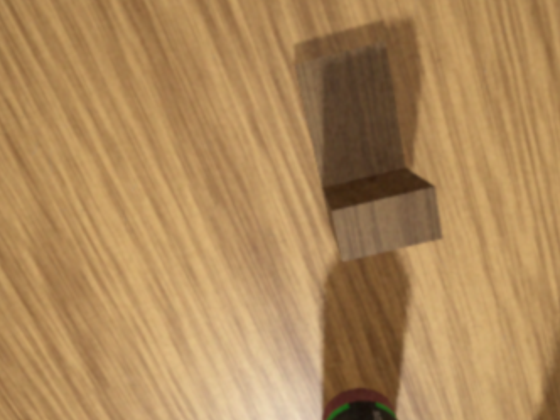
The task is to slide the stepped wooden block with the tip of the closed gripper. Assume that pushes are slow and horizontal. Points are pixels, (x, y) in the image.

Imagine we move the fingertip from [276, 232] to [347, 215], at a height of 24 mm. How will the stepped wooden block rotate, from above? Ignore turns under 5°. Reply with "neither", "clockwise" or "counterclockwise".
counterclockwise
